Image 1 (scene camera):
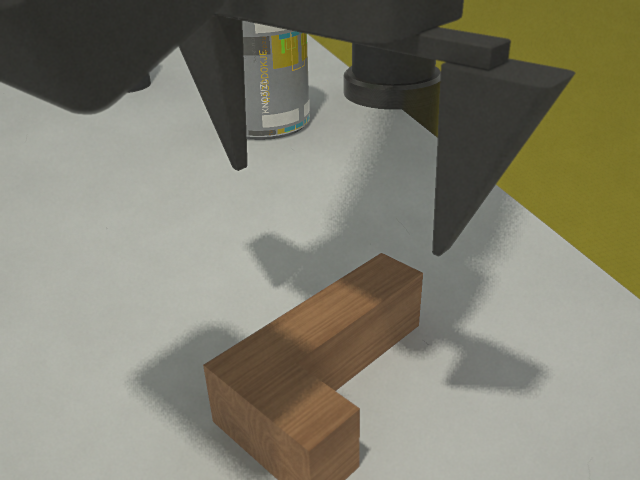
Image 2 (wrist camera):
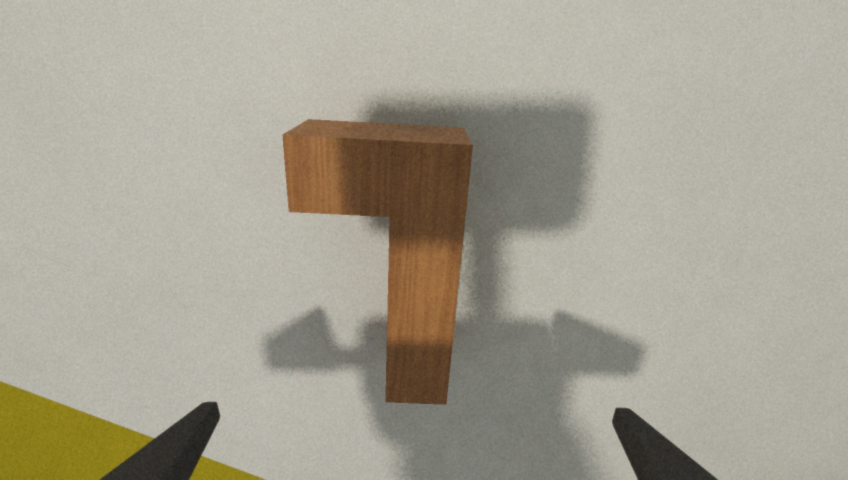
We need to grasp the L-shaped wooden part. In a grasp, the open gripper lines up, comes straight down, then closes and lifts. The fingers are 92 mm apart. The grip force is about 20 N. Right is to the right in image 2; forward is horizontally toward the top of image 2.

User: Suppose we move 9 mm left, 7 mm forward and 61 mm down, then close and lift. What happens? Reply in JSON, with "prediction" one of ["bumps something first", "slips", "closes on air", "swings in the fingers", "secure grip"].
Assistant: {"prediction": "secure grip"}
